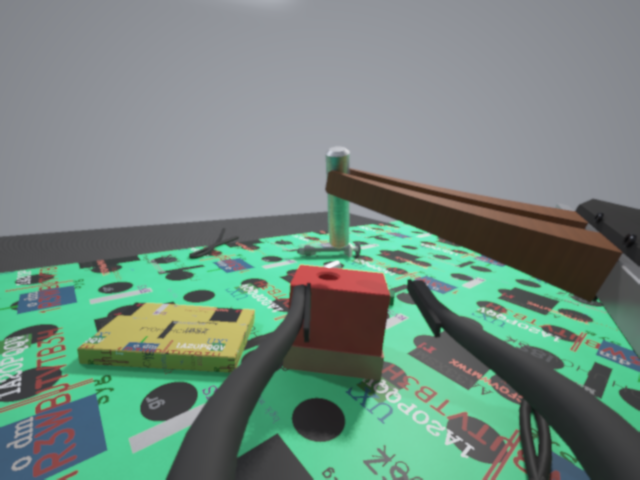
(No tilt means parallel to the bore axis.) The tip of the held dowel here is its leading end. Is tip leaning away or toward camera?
away

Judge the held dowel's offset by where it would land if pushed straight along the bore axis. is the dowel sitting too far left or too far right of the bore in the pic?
too far right

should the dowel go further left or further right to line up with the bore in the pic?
further left

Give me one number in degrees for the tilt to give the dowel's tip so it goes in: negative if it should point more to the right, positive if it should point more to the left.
+6°
